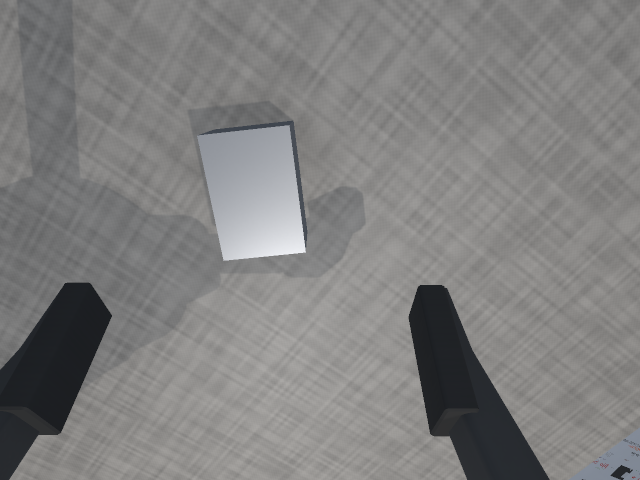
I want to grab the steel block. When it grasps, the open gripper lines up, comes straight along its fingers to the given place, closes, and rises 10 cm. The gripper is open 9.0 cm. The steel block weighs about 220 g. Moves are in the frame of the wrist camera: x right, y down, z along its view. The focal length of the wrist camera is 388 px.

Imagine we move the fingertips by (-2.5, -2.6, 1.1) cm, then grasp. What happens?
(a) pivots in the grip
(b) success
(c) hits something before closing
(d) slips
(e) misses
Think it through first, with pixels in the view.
Open fingertips: (43, 211) and (325, 214)
Their height above the table: 3.0 cm
Way in: clear.
Between the pads: nothing. They close 0.5 cm short of it.
Answer: e
